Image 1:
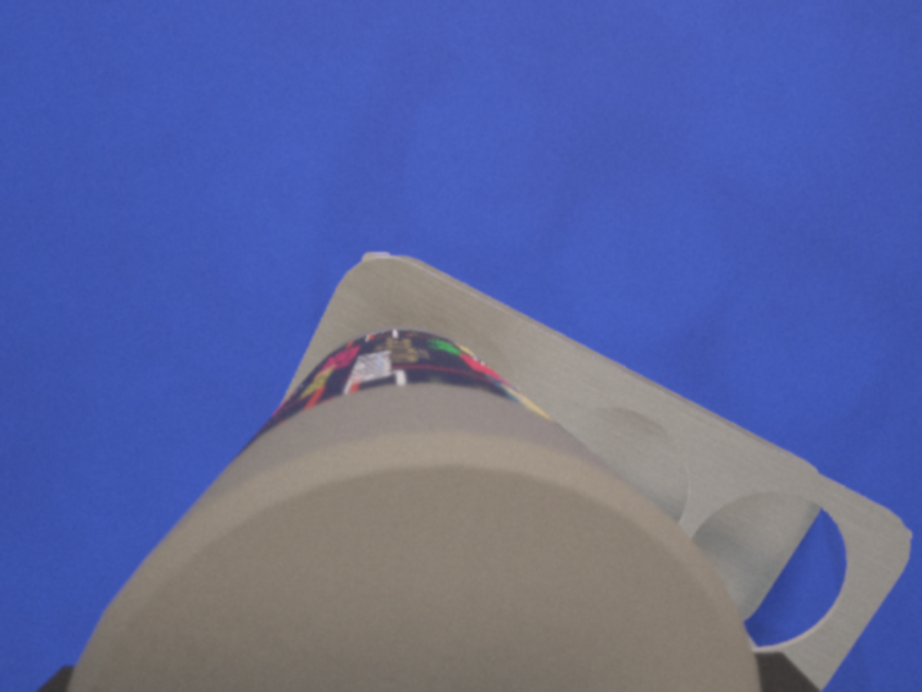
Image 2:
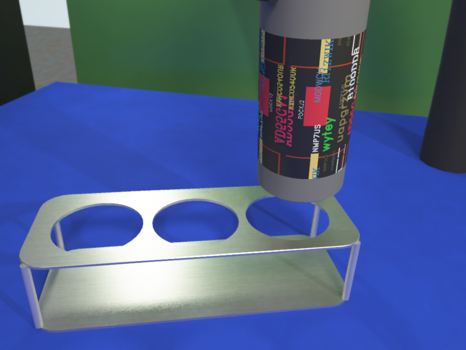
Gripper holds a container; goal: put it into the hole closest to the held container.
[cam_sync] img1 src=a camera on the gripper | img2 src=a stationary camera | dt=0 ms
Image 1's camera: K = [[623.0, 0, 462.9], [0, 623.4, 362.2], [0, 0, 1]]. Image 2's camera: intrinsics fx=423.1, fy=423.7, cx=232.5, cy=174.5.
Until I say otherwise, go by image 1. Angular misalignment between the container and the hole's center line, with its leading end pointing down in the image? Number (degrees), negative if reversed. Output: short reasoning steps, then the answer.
Leading end at (401,428)
50 mm back along its center line: (406,484)
If it were straight, that would be at (381,497)
The difference has a component of 11.4 px up in the image
At about 4.71 px/mm, that's 11.4 / 4.71 = 2.4 mm
Its back end leans asin(2.4 / 50) = 3° that way, so its leading end points down in the image
So: 3
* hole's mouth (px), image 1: (430,407)
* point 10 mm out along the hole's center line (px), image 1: (429,415)
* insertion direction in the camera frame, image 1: [-0.02, -0.17, 0.98]
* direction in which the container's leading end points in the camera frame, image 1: [-0.12, -0.12, 0.99]
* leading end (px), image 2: (299,179)
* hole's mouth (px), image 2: (287,215)
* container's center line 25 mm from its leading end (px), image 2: (302,147)
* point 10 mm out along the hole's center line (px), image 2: (288,203)
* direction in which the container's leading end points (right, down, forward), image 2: [0.02, 0.84, 0.54]
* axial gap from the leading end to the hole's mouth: 27.2 mm
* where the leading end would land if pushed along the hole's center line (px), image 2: (295,212)
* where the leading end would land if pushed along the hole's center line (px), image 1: (407,405)
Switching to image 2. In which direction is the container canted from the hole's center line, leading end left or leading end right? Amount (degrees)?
2° right
